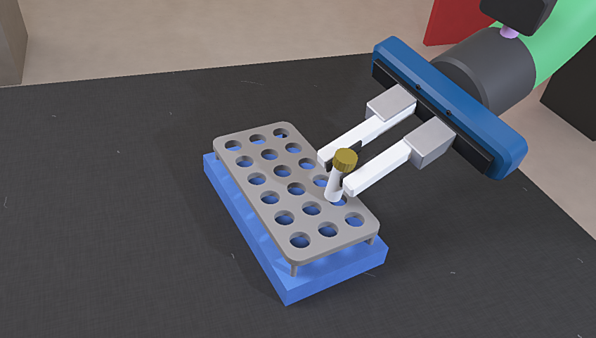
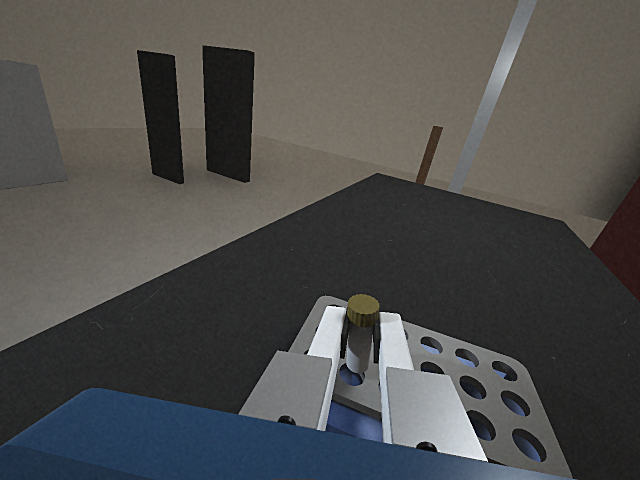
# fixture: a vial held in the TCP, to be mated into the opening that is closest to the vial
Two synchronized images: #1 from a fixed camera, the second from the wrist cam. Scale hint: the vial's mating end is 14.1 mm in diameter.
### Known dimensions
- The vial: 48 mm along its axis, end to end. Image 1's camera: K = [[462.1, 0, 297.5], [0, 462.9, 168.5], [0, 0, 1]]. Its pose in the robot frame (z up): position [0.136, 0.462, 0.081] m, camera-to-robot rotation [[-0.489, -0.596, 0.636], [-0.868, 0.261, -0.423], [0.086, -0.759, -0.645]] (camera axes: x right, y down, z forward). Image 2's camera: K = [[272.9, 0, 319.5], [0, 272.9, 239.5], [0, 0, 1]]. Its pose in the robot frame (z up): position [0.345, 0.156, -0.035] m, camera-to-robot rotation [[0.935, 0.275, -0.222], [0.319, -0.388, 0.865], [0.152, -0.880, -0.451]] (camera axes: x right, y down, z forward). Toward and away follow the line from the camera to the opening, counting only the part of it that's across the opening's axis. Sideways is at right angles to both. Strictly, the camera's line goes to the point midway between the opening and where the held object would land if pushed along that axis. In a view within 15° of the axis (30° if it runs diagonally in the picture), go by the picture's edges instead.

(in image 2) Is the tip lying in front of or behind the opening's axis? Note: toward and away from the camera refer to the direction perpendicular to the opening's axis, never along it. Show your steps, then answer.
Image 2: tip at [357, 364], opening at [352, 373]
Image 1: tip at [332, 196], opening at [337, 199]
Let g be the gap along the axis, d the offset away from image 2's camera, and s the offset to the right in image 2
s ≈ 1.4 mm
In image 2 it looks 6.1 mm out along the axis: 0.64 g + 0.77 d = 6.1
In image 1 it looks 1.5 mm out along the axis: 0.73 g - 0.43 d + 0.53 s = 1.5
Solving: g = 3.8 mm, d = 4.7 mm
Final answer: behind
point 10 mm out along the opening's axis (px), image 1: [339, 190]
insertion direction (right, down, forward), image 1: [-0.09, 0.76, 0.65]
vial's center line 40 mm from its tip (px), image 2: [362, 314]
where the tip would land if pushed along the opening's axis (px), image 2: [356, 368]
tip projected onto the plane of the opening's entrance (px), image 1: [331, 199]
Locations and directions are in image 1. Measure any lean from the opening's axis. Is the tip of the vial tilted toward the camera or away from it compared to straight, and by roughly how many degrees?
Away from the camera, 6°
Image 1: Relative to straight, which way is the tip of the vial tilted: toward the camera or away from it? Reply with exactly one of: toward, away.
away
